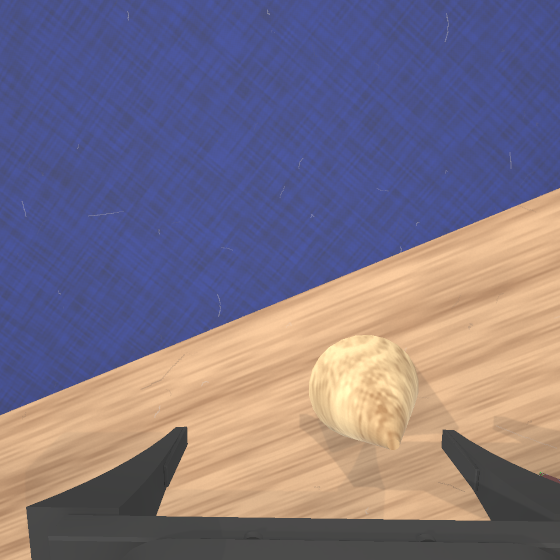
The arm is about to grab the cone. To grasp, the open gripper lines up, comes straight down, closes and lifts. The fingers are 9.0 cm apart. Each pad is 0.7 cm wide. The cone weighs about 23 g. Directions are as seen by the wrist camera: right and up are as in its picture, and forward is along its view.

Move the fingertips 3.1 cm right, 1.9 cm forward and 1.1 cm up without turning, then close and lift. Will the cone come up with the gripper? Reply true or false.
false
